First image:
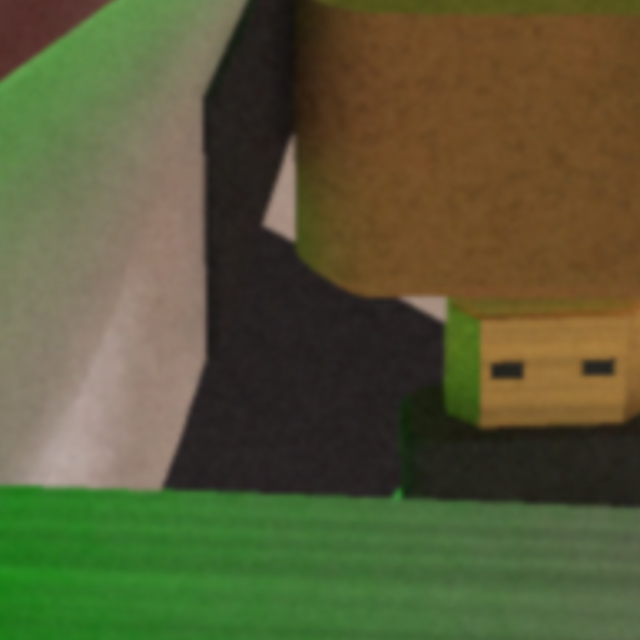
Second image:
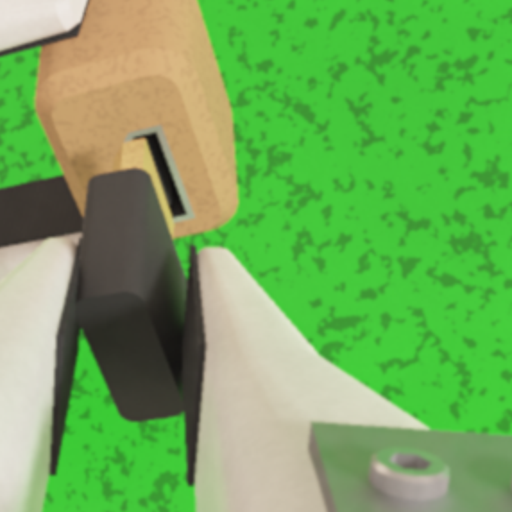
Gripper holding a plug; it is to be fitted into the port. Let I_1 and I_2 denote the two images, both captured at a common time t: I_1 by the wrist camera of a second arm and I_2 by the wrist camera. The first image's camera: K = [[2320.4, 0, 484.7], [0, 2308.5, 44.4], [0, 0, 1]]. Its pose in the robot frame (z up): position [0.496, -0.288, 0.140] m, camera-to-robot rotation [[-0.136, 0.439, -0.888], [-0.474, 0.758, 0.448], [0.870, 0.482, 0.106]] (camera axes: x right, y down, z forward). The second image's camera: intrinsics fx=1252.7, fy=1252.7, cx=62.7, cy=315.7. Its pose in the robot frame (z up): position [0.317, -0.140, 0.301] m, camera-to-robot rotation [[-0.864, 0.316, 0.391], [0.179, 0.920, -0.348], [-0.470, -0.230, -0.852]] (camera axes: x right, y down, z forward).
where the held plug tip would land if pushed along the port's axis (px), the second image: (142, 154)
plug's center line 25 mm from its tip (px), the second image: (132, 329)
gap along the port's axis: 5.8 mm
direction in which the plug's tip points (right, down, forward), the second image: [0.09, -0.71, 0.70]
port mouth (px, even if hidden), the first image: (492, 220)
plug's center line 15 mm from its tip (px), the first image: (546, 480)
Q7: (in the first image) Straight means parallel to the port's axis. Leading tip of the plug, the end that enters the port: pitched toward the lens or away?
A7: Away
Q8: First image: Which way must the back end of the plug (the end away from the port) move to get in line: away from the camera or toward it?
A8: Away from the camera
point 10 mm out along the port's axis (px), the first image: (488, 346)
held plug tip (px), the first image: (551, 297)
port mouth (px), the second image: (154, 178)
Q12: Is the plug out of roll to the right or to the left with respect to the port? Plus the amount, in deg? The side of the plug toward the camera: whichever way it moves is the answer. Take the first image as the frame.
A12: right, 1°
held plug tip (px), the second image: (142, 184)
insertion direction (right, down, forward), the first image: [0.03, -0.89, -0.45]
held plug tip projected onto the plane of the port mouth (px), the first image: (555, 222)
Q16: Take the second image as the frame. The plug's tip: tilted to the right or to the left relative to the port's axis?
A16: right
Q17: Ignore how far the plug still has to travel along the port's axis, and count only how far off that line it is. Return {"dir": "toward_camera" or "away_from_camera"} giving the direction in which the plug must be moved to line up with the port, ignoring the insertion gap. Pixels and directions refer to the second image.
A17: {"dir": "away_from_camera"}
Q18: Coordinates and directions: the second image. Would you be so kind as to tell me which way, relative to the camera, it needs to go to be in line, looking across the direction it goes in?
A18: Away from the camera
